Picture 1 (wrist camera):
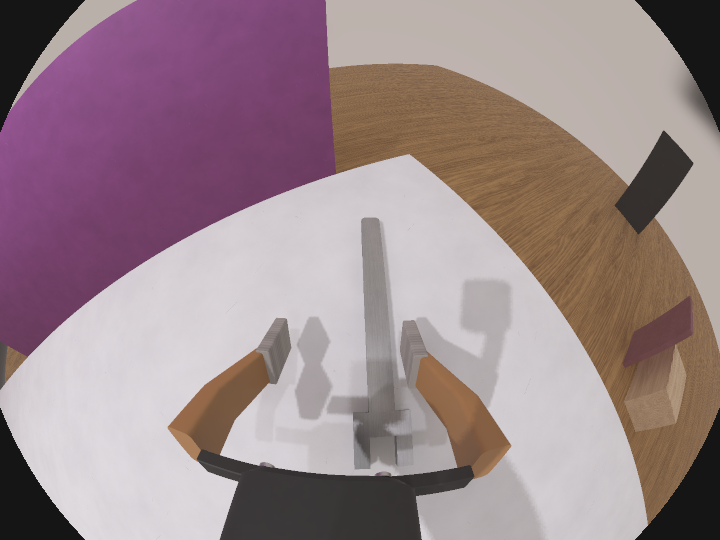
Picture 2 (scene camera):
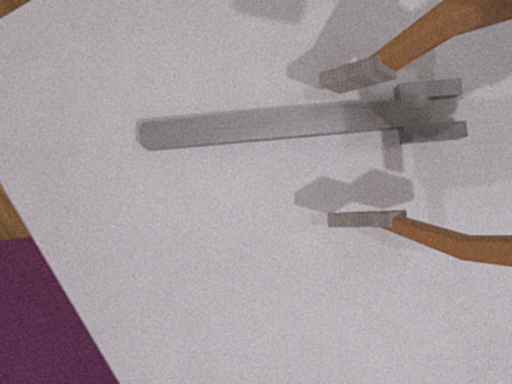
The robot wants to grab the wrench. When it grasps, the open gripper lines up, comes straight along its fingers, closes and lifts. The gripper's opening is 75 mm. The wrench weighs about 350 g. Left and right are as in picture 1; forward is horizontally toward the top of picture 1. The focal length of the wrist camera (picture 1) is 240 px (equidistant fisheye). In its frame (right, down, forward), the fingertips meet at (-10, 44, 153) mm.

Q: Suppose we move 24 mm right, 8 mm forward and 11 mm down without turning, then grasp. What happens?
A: It's held firmly, and lifts cleanly.

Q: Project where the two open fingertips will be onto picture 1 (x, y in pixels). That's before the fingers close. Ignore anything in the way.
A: (327, 329) and (430, 329)
